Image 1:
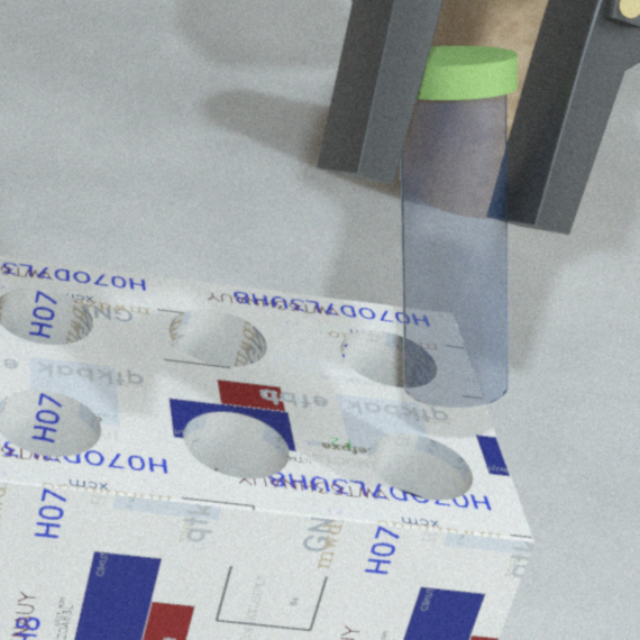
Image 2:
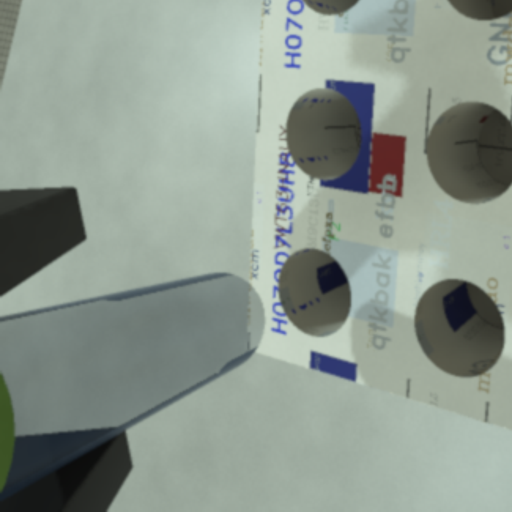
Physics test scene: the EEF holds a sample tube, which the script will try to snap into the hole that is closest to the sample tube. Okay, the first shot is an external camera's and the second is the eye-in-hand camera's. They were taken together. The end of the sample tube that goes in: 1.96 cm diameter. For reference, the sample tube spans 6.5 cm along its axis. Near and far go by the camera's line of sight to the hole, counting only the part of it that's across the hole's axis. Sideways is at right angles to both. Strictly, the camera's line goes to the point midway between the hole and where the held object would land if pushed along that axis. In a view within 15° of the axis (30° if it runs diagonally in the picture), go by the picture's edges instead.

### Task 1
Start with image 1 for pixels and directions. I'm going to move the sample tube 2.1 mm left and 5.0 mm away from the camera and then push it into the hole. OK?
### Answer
No. Tilt the sample tube's tail end 17 degrees right and 13 degrees toward the camera, pivoting on its tip. Then make that move, and slide it straight in.
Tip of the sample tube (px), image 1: (455, 392)
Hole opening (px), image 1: (420, 466)
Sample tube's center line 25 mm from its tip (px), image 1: (454, 266)
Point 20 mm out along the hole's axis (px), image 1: (447, 384)
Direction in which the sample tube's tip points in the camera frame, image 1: [0.05, 0.97, 0.23]
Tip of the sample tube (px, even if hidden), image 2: (219, 321)
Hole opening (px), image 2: (313, 292)
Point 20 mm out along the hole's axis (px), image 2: (248, 322)
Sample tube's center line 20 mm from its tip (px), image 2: (155, 345)
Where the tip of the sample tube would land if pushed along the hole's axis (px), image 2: (295, 288)
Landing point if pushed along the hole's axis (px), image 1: (426, 483)
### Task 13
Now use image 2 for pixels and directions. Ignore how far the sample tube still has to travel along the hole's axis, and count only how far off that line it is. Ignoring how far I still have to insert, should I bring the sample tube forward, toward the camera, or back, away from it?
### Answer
I should bring it forward.
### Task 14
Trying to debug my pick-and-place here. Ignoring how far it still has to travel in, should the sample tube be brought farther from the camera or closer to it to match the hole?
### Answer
Closer
